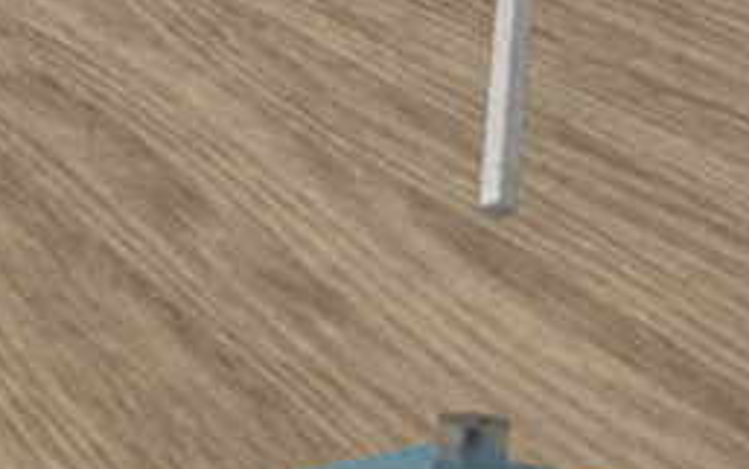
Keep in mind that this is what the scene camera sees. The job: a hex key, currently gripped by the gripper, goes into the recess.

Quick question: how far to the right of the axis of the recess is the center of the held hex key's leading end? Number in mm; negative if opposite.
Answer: +0.6
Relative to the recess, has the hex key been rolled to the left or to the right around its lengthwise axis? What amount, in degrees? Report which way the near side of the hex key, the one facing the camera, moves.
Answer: Hard to tell from this view: probably between 15° left and 19° right. I'd look again from closer, or from another side.
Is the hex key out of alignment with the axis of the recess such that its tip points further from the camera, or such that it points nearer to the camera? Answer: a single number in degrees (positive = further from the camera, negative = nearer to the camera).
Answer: -34
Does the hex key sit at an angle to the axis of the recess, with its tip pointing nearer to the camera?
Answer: Yes
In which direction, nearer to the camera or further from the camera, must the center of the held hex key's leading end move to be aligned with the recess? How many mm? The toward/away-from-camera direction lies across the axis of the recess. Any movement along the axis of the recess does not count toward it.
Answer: Further, 0.4 mm
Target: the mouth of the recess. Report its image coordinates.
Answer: (474, 419)
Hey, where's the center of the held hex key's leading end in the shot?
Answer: (498, 212)
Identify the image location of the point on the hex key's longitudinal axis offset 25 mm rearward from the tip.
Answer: (513, 29)
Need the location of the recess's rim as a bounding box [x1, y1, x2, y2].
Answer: [455, 415, 494, 424]
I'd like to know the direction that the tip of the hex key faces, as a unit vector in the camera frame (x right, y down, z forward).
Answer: [-0.04, 0.95, -0.32]
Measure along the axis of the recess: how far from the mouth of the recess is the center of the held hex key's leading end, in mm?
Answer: 25.3 mm
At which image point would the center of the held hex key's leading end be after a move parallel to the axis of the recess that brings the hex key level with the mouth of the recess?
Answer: (479, 421)
